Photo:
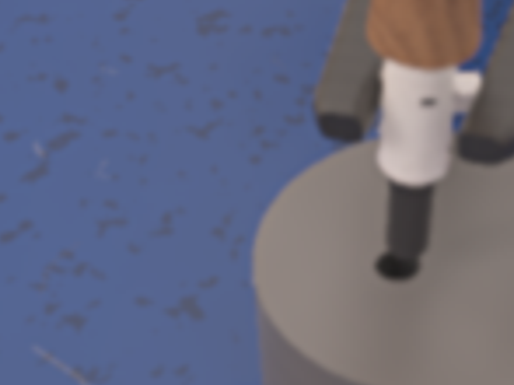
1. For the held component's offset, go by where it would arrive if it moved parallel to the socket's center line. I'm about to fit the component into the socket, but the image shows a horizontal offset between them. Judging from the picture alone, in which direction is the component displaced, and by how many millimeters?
Right, 1.0 mm.
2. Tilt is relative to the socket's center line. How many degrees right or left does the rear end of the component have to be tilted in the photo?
3° left.
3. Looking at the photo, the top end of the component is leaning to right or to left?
right
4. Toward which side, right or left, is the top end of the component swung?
right
